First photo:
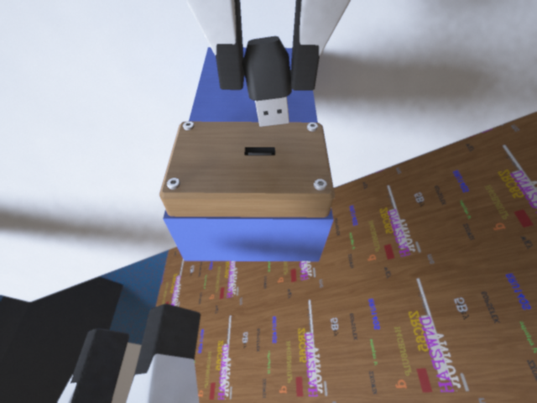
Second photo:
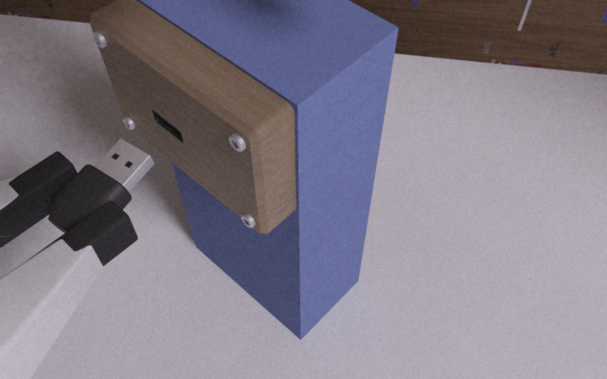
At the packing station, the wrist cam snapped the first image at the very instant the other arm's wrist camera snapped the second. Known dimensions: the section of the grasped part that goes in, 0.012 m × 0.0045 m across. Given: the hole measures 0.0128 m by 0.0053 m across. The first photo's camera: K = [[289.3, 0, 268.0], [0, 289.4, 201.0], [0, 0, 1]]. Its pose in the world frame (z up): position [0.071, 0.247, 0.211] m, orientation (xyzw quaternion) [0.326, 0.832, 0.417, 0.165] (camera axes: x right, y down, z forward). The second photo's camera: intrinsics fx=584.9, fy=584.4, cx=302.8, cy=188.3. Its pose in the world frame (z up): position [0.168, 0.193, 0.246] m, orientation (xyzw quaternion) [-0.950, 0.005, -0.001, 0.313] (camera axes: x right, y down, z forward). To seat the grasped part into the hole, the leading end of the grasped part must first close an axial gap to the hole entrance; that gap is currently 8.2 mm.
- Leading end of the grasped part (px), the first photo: (274, 122)
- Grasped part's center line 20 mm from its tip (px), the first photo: (267, 72)
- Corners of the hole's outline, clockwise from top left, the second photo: (151, 108), (180, 131), (183, 143), (155, 121)
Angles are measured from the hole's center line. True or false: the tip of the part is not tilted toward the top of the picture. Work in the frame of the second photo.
False
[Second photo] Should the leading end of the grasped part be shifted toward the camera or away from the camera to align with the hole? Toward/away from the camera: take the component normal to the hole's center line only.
Toward
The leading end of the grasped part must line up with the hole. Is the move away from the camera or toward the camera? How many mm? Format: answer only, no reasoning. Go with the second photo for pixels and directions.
10.0 mm toward
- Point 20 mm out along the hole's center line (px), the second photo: (109, 166)
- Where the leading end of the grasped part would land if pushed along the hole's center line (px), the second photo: (160, 134)
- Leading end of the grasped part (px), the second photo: (138, 150)
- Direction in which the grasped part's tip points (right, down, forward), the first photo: [0.14, 0.70, 0.70]
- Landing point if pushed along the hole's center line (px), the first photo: (273, 138)
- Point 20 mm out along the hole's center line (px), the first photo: (259, 109)
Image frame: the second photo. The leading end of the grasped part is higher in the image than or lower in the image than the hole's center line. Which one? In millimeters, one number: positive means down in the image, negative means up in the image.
0.8
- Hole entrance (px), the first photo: (259, 151)
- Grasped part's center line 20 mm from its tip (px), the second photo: (90, 201)
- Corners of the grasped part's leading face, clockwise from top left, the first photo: (260, 121), (288, 117), (289, 123), (259, 127)
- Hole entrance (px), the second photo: (167, 126)
